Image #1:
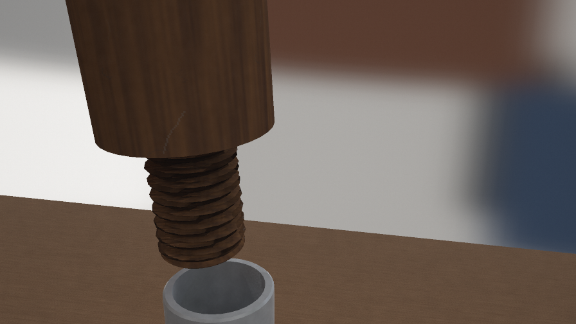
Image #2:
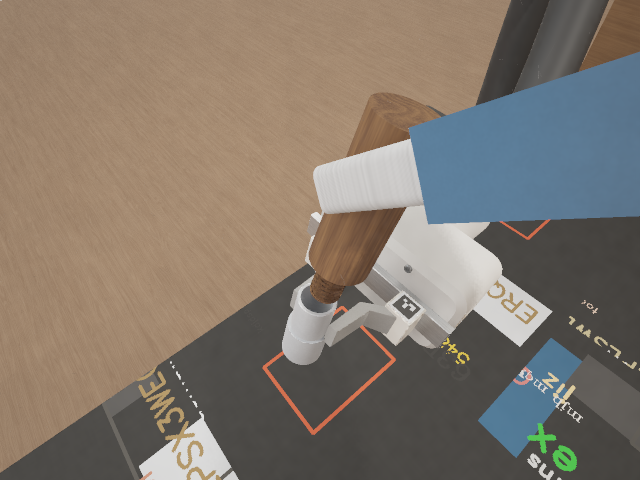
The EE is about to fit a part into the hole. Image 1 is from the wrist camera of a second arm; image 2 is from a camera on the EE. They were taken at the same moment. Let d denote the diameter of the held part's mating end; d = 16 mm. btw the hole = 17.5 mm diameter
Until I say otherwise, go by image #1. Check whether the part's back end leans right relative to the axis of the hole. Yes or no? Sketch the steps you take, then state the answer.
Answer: Leading end at (203, 245)
30 mm back along its center line: (182, 83)
If it were straight, that would be at (193, 80)
The difference has a component of 10.9 px left
At about 6.36 px/mm, that's 10.9 / 6.36 = 1.7 mm
Its back end leans asin(1.7 / 30) = 3° that way, so its leading end points right
Answer: no
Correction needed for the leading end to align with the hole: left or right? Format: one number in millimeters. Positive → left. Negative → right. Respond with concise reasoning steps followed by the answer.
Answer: Leading end at (203, 245), hole at (219, 285)
Gap along the axis ≈ 8.6 mm
Pushed straight in, it lands at (205, 285)
Its miss has a component of 13.3 px left
Scale that way ≈ 5.36 px/mm
Offset = 13.3 / 5.36 = 2.5 mm
Answer: -2.5
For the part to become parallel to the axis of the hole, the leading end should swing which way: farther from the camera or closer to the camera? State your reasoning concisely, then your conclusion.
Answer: Leading end at (203, 245)
30 mm back along its center line: (182, 83)
If it were straight, that would be at (193, 80)
The difference has a component of 1.6 px closer to the camera
At about 0.87 px/mm, that's 1.6 / 0.87 = 1.8 mm
Its back end leans asin(1.8 / 30) = 3° that way, so its leading end points farther from the camera
Answer: closer
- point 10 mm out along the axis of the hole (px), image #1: (216, 237)
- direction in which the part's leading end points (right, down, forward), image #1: [0.04, 0.92, 0.38]
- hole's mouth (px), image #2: (317, 298)
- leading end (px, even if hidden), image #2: (324, 291)
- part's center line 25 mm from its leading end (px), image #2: (340, 257)
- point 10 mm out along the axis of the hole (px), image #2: (321, 286)
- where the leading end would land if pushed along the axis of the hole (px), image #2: (321, 301)
